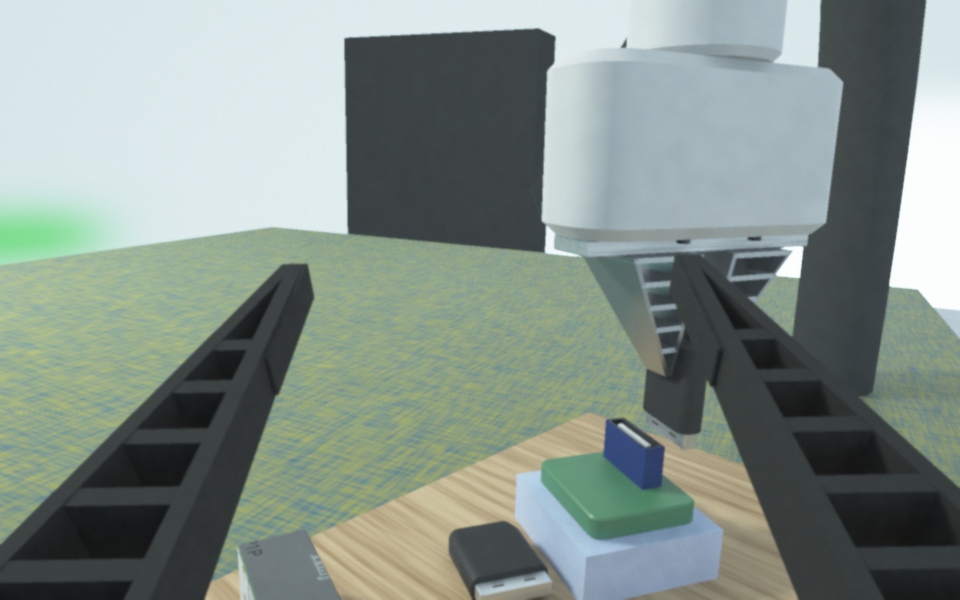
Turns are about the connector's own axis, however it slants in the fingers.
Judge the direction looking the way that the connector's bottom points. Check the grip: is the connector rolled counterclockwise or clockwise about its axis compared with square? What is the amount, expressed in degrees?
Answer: Clockwise, 7°
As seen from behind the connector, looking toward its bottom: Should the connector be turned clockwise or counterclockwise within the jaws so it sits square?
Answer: Counterclockwise
